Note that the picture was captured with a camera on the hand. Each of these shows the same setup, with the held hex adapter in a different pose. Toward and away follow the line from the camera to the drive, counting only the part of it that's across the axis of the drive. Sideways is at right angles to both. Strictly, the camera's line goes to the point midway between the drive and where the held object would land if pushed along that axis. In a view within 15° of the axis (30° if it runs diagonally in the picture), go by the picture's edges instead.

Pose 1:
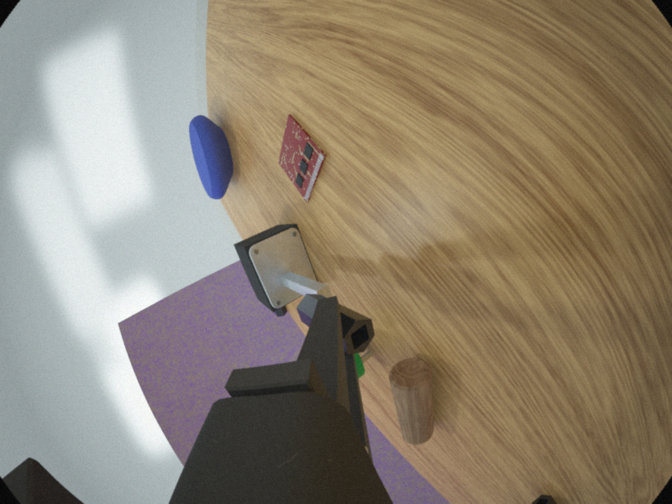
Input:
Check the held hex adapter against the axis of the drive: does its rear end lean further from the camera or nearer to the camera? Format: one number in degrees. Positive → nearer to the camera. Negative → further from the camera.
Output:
-3

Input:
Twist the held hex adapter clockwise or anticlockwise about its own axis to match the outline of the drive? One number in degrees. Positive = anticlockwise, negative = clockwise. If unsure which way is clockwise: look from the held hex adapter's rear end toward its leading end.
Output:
2

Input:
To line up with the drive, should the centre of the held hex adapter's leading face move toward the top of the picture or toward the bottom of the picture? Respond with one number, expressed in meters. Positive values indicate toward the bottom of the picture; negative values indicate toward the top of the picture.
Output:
-0.0112

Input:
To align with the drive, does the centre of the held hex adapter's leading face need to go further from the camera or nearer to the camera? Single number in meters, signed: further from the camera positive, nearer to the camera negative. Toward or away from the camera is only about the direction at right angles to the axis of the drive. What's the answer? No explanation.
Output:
0.0060

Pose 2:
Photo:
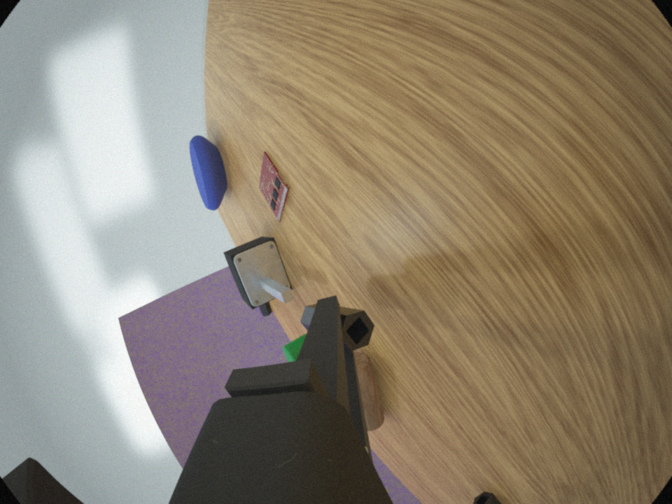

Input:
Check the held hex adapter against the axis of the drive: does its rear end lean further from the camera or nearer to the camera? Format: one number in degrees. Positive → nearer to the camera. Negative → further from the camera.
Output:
8

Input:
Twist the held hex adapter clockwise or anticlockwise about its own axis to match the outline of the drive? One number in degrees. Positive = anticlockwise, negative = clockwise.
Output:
-13

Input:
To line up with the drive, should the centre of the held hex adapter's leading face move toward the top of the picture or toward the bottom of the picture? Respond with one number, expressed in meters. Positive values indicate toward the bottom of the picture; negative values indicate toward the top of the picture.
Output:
-0.0038

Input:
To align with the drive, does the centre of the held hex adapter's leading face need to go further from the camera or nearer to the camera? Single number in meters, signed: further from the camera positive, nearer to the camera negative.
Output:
0.0029
